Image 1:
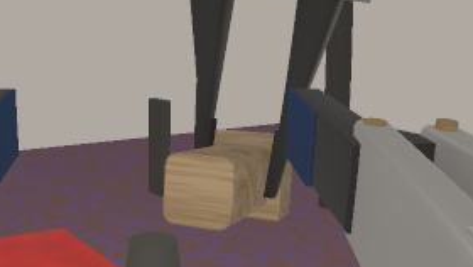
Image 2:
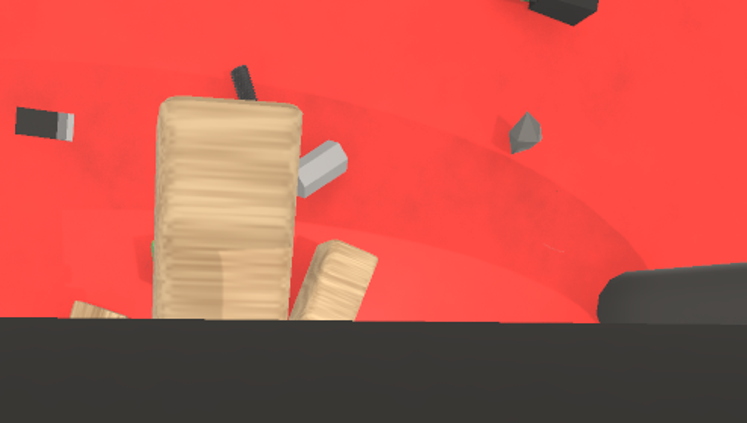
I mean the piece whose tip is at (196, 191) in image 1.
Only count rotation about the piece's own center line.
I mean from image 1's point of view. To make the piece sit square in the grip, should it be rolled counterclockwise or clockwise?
Clockwise
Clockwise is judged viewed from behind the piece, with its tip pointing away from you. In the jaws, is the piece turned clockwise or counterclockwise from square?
Clockwise
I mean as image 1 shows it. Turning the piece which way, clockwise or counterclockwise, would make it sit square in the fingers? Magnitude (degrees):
Clockwise, 6°
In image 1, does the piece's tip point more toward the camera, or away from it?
Toward
